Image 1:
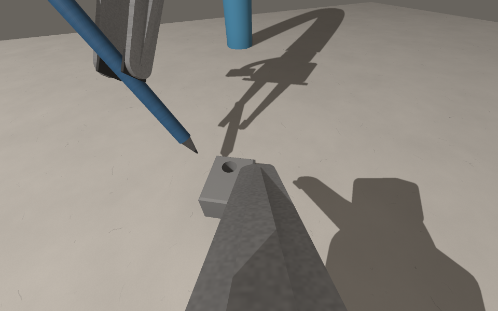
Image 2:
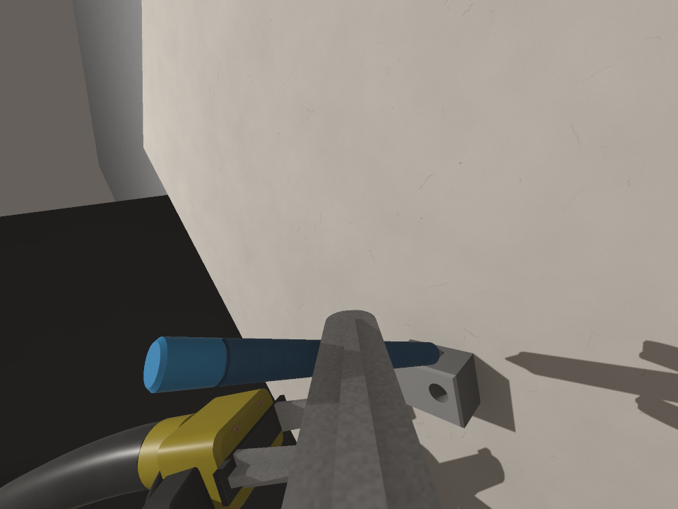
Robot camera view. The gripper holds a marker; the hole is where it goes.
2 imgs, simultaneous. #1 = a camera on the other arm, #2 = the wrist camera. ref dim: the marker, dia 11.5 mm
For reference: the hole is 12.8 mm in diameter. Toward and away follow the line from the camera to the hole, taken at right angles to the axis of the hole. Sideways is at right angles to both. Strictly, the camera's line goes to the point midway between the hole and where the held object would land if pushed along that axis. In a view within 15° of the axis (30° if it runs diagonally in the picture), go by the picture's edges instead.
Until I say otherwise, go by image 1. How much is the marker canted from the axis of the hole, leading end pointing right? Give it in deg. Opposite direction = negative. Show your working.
Leading end at (197, 153)
50 mm back along its center line: (156, 106)
If it were straight, that would be at (181, 103)
The difference has a component of 28.6 px left
At about 1.43 px/mm, that's 28.6 / 1.43 = 20.0 mm
Its rear end leans asin(20.0 / 50) = 24° that way, so its leading end points right
Answer: 24
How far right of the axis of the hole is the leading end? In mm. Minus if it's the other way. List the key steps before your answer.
Leading end at (197, 153), hole at (229, 166)
Gap along the axis ≈ 2.6 mm
Pushed straight in, it lands at (198, 155)
Its miss has a component of 27.6 px left
Scale that way ≈ 1.16 px/mm
Offset = 27.6 / 1.16 = 23.8 mm
Answer: -23.8
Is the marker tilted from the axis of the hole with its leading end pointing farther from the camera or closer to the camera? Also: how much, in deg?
closer, 17 degrees
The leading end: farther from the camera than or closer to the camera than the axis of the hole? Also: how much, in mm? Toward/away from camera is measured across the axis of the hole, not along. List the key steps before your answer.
Image 1: leading end at (197, 153), hole at (229, 166)
Image 2: leading end at (442, 352), hole at (438, 393)
Let g be the gap along the axis, d the offset away from image 1's camera, and s the offset to the right in image 1
s ≈ -23.7 mm
In image 1 it looks 16.6 mm out along the axis: 0.67 g + 0.74 d + 0.08 s = 16.6
In image 2 it looks -18.5 mm out along the axis: 0.75 g - 0.59 d + 0.3 s = -18.5
Solving: g = 2.6 mm, d = 22.6 mm
Answer: farther, 22.6 mm
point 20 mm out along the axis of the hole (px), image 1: (226, 149)
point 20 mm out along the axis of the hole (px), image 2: (421, 413)
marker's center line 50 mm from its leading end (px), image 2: (395, 354)
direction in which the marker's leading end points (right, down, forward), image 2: [0.67, 0.22, 0.70]
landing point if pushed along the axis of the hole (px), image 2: (444, 350)
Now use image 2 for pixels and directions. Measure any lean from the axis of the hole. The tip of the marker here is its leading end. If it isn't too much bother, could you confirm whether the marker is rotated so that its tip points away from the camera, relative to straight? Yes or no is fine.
Yes
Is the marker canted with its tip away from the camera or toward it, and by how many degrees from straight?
Tip away from the camera, 25°
